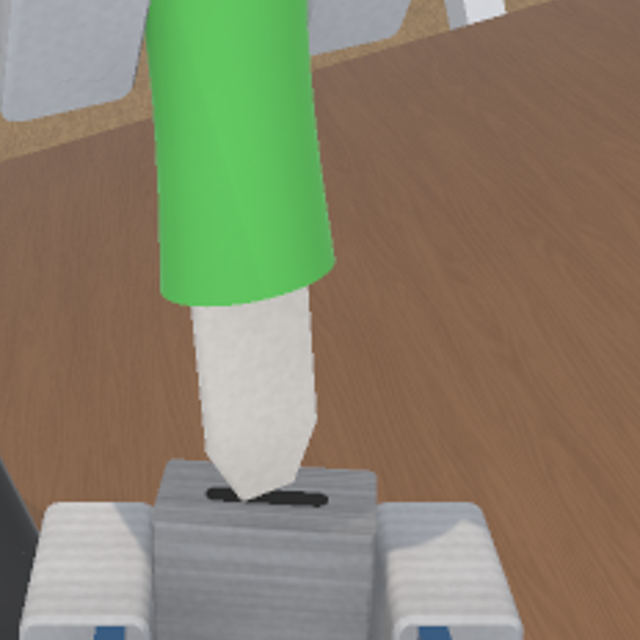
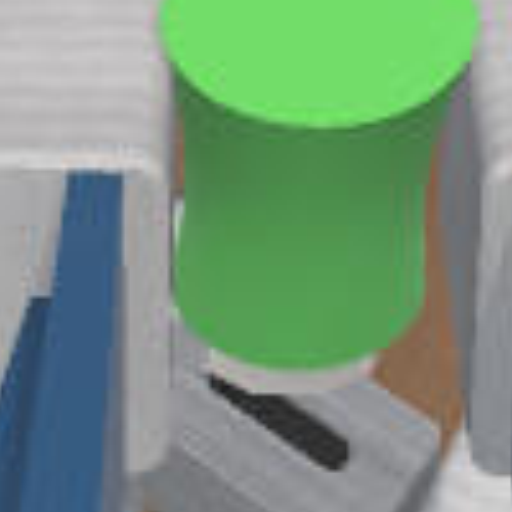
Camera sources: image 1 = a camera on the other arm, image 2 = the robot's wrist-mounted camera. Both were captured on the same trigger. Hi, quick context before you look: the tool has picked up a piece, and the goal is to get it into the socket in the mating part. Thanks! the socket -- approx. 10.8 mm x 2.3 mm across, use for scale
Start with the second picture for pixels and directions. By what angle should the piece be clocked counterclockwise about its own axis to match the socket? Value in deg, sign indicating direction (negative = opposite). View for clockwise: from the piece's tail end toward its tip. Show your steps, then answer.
Across its tip, its midline runs from (247, 386) to (329, 385)
Matched to the socket, that would run from (254, 361) to (322, 410)
So it's rolled about 36° counterclockwise
Final answer: -36

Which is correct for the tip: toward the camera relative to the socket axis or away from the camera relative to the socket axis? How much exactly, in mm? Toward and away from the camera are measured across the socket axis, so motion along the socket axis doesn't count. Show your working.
The second picture: tip at (288, 386), socket at (278, 415)
The first picture: tip at (266, 488), socket at (266, 496)
Let g be the gap along the axis, d the offset away from the second picture's camera, and s the offset to the right in the second picture
s ≈ 0.9 mm
In the second picture it looks 1.6 mm out along the axis: 0.33 g + 0.94 d - 0.01 s = 1.6
In the first picture it looks 0.7 mm out along the axis: 0.84 g - 0.43 d - 0.33 s = 0.7
Solving: g = 1.7 mm, d = 1.1 mm
Final answer: 1.1 mm away

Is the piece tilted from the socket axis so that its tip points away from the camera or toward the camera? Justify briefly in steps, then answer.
If it were straight, the piece would be seen about 20° from end-on
It's seen about 17° from end-on
Its tail end leans 20 - 17 = 3° toward the camera, so its tip points away from the camera
Final answer: away

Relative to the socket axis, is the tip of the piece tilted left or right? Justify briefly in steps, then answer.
Tip at (288, 386)
50 mm back along its center line: (315, 62)
If it were straight, that would be at (243, 18)
The difference has a component of 65.1 px right
At about 20.49 px/mm, that's 65.1 / 20.49 = 3.2 mm
Its tail end leans asin(3.2 / 50) = 4° that way, so its tip points left
Final answer: left
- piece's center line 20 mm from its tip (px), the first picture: (248, 273)
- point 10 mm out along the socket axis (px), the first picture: (267, 395)
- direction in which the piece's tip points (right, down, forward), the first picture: [0.09, 0.92, 0.38]
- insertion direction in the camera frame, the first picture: [0.00, 0.92, 0.39]
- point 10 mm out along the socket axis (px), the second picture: (270, 357)
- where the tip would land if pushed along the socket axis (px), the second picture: (289, 395)
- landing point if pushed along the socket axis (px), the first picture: (266, 505)
